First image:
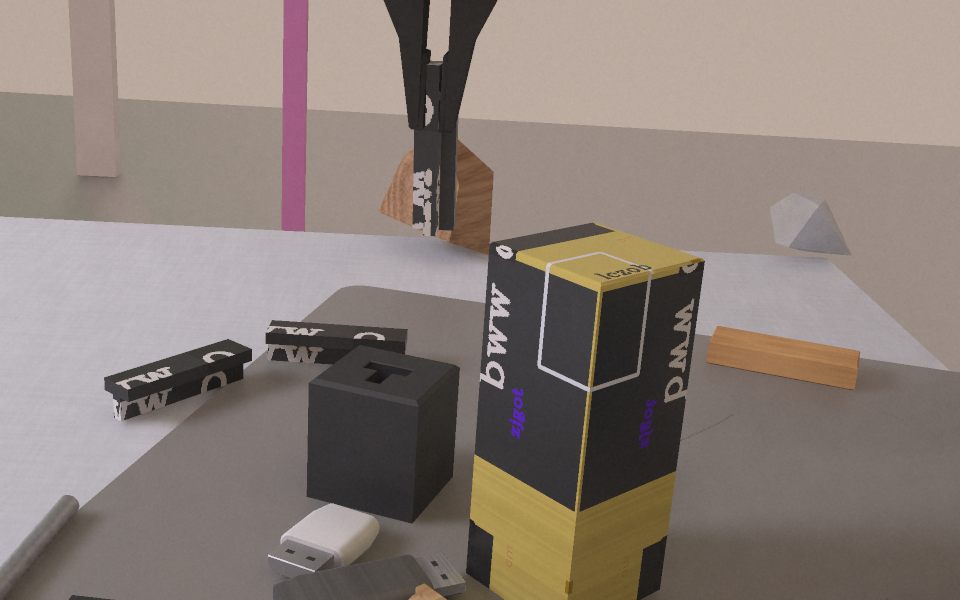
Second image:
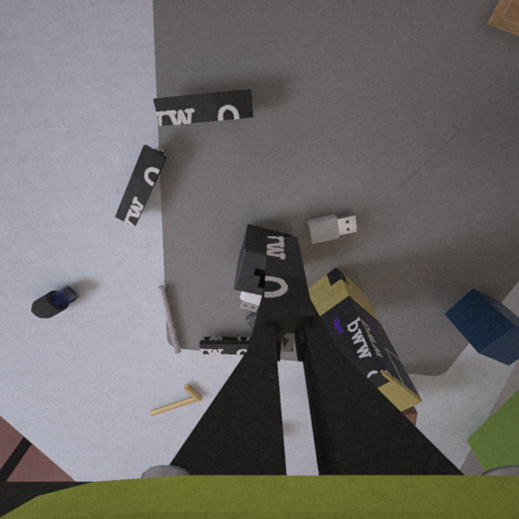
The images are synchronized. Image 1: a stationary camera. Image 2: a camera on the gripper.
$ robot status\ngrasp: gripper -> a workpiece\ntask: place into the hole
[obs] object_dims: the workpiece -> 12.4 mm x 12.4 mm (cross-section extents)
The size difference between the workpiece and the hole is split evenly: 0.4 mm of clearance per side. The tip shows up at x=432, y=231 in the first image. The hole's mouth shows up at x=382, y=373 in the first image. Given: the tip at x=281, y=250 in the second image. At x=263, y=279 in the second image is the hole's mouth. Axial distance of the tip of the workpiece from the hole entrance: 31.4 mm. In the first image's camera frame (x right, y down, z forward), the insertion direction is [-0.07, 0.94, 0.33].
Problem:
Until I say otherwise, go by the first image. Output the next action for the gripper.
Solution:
Tilt the workpiece's rear end 2.5° toward the camera, pivoting on its tip. Twist it 14.9° clockwise, as seen from its rear end. Move the workpiece 1.24 cm left and 3.58 cm toward the camera. Then guide it straight in.

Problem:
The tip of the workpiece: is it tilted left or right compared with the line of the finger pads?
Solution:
right

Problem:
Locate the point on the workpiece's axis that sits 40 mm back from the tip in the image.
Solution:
x=435, y=96

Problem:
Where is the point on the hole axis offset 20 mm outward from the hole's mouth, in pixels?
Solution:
x=384, y=305

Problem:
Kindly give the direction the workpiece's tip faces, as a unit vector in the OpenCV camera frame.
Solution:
[-0.03, 0.96, 0.29]

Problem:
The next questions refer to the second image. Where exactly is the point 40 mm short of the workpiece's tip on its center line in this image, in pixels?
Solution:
x=285, y=311

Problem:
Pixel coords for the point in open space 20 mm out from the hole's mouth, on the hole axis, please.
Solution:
x=263, y=301

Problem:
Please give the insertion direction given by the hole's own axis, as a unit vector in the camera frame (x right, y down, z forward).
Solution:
[0.01, -0.51, 0.86]

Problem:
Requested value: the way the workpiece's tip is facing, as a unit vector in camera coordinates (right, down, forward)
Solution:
[0.05, -0.47, 0.88]

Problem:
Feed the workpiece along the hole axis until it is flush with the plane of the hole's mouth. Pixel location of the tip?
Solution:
x=278, y=221

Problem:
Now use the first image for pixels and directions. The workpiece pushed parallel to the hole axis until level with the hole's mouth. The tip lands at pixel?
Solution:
x=426, y=329

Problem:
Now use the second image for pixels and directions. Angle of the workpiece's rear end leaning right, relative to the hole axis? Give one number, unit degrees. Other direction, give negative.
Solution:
-1.9

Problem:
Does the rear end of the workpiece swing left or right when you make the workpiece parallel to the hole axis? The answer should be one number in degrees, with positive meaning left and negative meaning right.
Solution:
-1.9
